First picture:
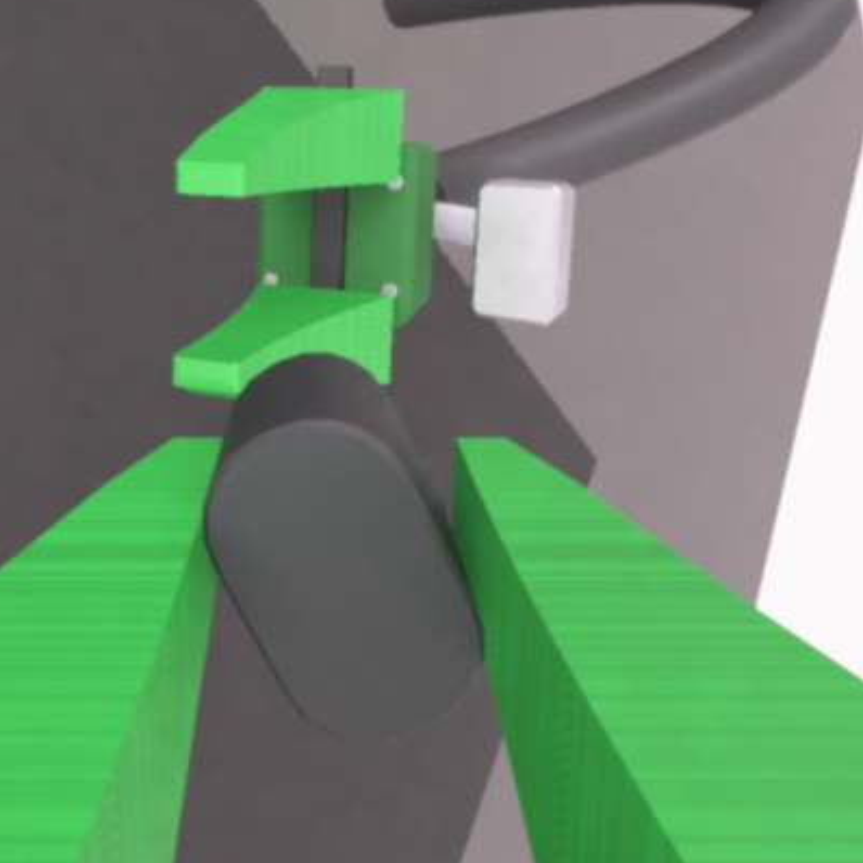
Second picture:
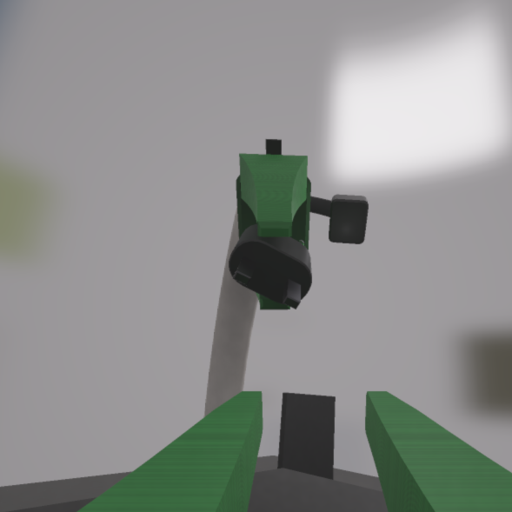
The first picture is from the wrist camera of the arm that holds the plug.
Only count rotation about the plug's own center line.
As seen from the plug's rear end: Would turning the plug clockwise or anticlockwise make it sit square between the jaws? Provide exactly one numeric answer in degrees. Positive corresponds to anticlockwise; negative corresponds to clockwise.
-27

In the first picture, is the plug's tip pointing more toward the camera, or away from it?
away

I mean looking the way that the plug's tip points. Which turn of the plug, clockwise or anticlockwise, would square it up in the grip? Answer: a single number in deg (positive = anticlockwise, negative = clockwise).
-27

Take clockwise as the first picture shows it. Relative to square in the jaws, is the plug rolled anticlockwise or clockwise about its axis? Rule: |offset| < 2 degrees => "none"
anticlockwise
